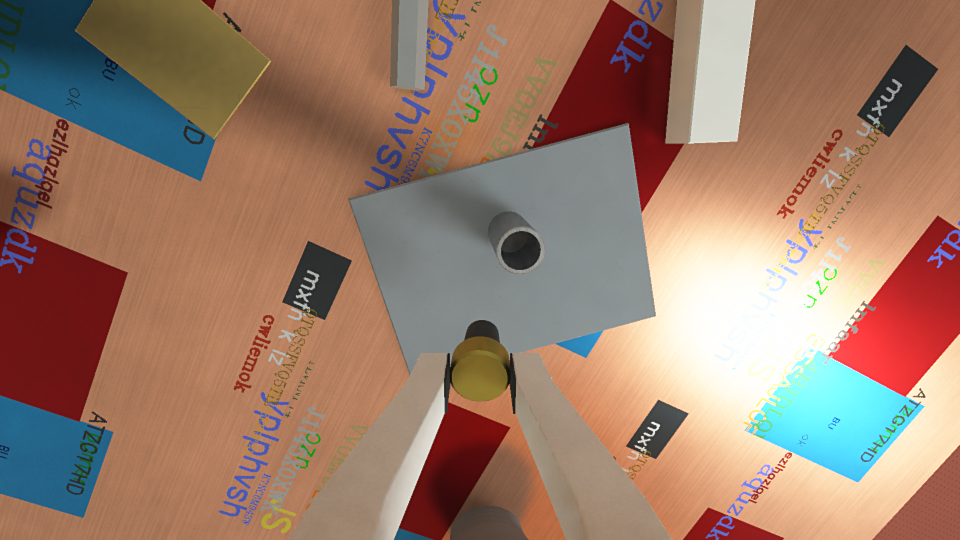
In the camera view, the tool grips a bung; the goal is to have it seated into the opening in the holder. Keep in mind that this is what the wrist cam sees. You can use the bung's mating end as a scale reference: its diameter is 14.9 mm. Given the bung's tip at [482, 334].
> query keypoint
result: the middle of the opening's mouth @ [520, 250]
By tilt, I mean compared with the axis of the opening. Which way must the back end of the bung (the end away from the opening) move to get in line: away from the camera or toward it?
Toward it
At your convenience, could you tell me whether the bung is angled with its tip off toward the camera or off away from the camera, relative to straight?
Toward
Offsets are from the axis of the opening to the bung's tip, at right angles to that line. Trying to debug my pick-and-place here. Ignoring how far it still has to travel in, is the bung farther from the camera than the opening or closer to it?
Farther
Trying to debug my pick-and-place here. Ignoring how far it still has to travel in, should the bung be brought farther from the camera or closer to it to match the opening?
Closer
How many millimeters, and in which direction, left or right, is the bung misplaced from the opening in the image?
25.1 mm, left
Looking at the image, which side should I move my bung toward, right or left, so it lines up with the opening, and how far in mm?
Right, 25.1 mm
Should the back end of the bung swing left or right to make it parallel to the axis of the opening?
right
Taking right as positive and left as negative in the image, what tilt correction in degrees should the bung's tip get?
-8°
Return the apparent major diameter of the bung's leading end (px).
33 px
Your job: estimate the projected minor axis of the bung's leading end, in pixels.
28 px
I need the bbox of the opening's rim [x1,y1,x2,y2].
[500, 231, 540, 270]
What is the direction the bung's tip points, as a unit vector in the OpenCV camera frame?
[0.04, -0.37, 0.93]
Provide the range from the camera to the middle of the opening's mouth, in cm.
16.6 cm
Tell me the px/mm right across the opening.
2.6
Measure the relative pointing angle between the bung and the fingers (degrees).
5°
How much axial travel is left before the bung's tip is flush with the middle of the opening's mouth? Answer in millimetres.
2.7 mm
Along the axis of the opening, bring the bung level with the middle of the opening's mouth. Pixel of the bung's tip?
[481, 331]
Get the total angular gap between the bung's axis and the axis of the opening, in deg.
8°
